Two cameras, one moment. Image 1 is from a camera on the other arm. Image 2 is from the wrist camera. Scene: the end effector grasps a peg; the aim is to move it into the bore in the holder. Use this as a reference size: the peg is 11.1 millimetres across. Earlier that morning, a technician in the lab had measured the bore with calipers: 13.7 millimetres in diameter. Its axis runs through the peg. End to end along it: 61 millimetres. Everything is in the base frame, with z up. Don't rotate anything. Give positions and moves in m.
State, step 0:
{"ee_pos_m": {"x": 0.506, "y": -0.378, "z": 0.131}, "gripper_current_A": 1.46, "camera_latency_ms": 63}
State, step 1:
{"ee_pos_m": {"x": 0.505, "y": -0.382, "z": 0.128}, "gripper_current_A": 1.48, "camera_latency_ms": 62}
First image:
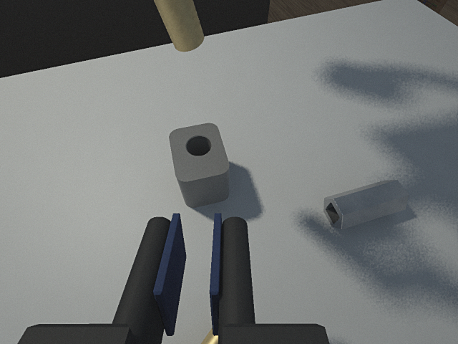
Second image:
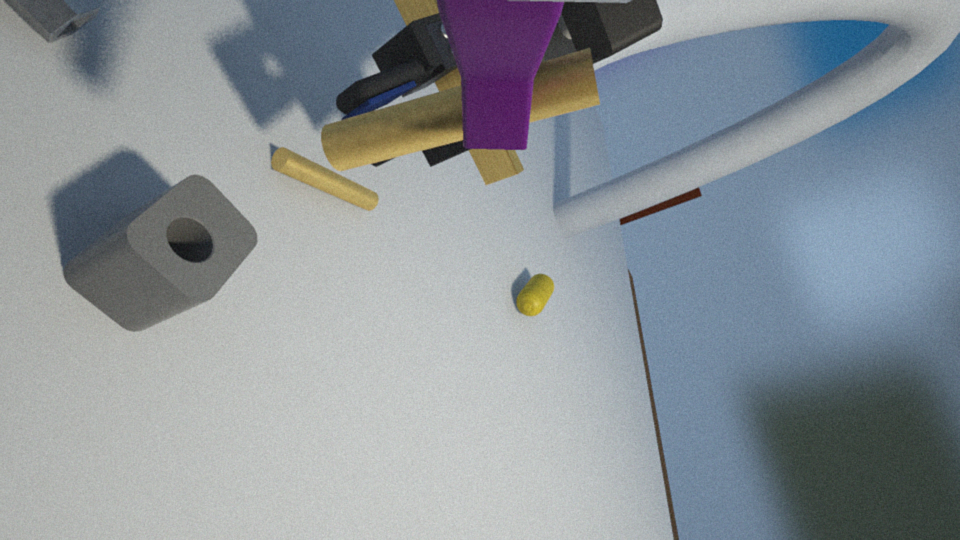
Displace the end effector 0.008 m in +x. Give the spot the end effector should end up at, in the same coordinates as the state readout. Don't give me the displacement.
{"x": 0.513, "y": -0.382, "z": 0.128}
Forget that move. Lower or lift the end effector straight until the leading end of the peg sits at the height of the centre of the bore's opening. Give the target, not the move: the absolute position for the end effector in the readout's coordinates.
{"x": 0.505, "y": -0.382, "z": 0.070}
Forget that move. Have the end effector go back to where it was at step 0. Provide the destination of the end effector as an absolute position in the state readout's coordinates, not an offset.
{"x": 0.506, "y": -0.378, "z": 0.131}
